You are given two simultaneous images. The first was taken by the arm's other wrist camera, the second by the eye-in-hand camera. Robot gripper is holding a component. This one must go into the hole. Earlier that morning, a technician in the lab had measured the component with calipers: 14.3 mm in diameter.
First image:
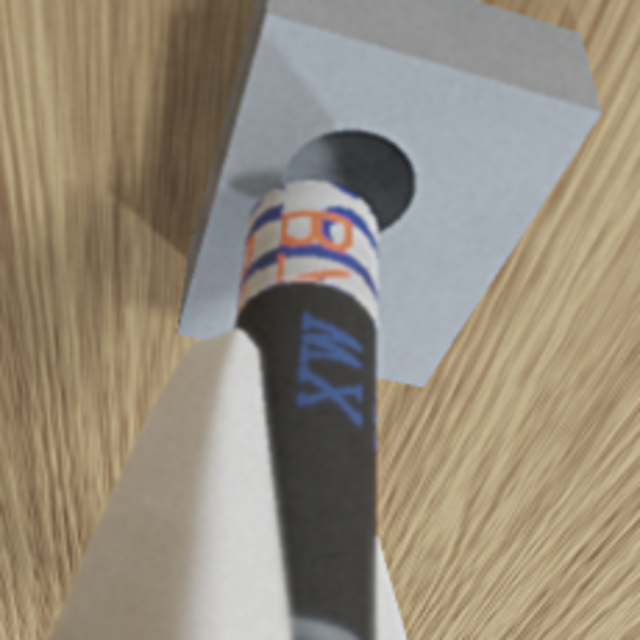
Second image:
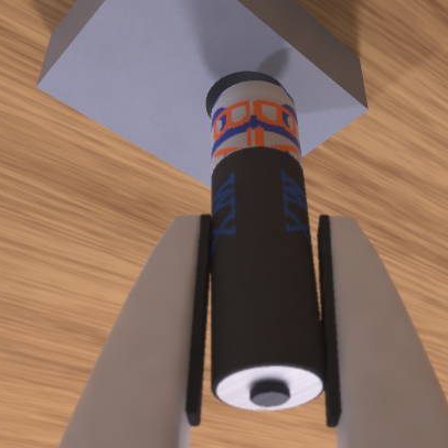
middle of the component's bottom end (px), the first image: (311, 233)
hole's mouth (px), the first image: (348, 187)
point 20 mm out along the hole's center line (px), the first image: (350, 316)
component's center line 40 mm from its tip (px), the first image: (291, 545)
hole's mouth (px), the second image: (247, 105)
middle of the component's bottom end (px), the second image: (253, 113)
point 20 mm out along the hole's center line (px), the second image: (248, 189)
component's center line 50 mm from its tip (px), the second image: (269, 389)
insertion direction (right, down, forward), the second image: [-0.02, -0.83, 0.56]
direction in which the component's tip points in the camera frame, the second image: [-0.05, -0.82, 0.58]
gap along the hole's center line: 7 mm
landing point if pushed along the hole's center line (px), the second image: (253, 87)
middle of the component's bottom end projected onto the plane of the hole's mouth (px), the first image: (312, 193)
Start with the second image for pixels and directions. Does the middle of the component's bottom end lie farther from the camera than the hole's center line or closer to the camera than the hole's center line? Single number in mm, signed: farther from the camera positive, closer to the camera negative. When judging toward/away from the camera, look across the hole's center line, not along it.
-4
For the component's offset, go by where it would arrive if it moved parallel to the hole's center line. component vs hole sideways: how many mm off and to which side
1 mm, right
